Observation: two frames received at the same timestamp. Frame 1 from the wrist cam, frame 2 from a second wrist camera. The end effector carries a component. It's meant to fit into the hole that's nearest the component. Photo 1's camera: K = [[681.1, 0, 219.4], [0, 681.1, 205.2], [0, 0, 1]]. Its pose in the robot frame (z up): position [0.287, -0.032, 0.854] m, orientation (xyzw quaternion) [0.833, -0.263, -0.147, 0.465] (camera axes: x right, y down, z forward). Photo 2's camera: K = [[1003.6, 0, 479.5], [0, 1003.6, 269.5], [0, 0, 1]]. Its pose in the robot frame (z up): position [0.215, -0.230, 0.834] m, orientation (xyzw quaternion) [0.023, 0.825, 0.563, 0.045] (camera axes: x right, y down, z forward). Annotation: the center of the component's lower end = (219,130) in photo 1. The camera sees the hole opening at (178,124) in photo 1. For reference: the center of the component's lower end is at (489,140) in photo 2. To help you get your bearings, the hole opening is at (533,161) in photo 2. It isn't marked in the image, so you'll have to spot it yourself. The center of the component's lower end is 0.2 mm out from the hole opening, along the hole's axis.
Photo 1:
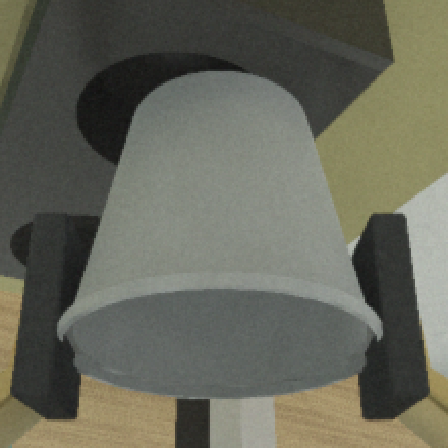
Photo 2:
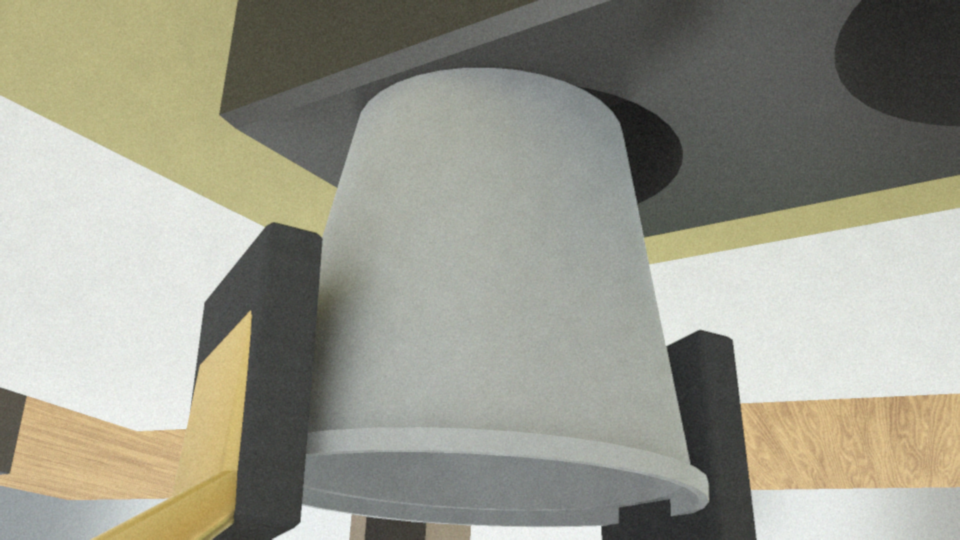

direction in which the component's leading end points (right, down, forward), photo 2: [0.05, -0.93, 0.36]
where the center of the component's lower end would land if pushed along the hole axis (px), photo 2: (489,139)
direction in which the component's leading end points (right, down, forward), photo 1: [0.00, -0.85, 0.52]
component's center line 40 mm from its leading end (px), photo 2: (473,454)
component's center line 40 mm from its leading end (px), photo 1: (219,326)
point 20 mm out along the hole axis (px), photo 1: (175,213)
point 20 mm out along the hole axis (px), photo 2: (529,304)
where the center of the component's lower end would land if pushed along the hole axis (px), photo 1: (219,130)
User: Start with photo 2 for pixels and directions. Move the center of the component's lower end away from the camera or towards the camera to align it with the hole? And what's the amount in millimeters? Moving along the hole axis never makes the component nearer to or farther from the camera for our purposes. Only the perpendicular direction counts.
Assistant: away, 5.6 mm
